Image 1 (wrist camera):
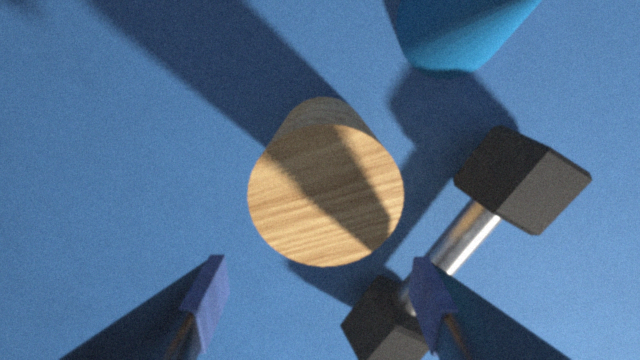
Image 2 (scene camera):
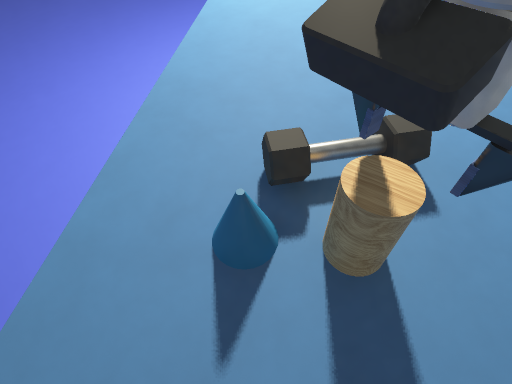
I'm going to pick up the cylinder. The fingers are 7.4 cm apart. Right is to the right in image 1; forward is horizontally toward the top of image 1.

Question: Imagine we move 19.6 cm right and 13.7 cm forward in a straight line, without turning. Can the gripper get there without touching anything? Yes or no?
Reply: Yes
